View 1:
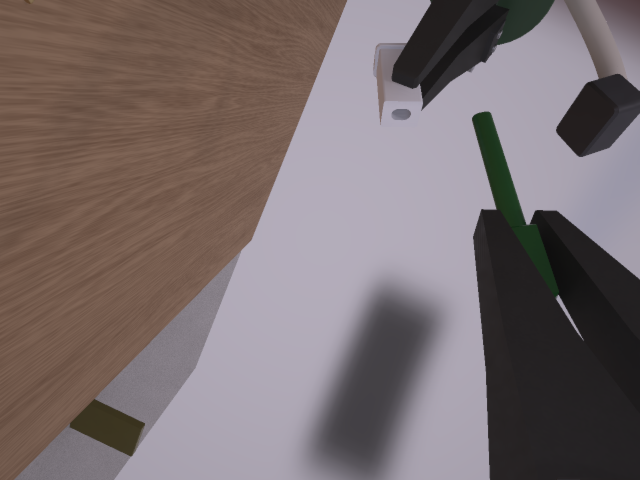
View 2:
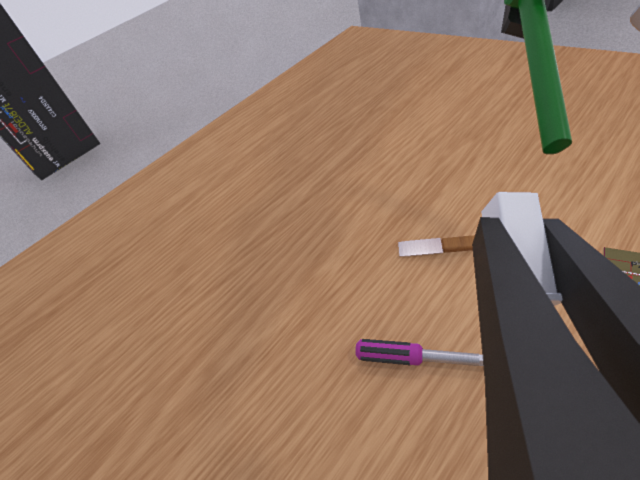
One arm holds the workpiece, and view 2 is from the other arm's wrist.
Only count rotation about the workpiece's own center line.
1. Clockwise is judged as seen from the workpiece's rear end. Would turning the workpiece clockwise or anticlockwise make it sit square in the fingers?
Clockwise
